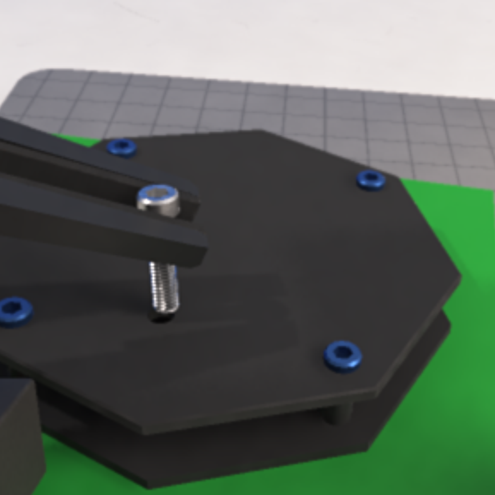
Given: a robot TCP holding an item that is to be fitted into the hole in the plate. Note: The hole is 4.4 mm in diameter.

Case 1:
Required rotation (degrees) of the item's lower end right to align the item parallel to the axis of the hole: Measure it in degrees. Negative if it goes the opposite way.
-1
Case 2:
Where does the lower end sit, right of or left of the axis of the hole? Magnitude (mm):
1 mm right
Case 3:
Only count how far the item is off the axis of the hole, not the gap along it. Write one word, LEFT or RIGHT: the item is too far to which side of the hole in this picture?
RIGHT
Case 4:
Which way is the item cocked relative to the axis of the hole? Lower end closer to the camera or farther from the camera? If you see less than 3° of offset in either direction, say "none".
Closer
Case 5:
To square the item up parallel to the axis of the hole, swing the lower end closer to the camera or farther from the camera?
Farther
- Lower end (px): [166, 306]
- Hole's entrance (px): [161, 315]
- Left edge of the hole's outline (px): [147, 316]
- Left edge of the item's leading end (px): [153, 307]
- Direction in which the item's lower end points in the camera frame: [-0.05, 0.85, 0.53]
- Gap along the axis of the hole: 2 mm
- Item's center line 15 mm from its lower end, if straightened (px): [161, 230]
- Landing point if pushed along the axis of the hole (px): [166, 314]
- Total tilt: 6°
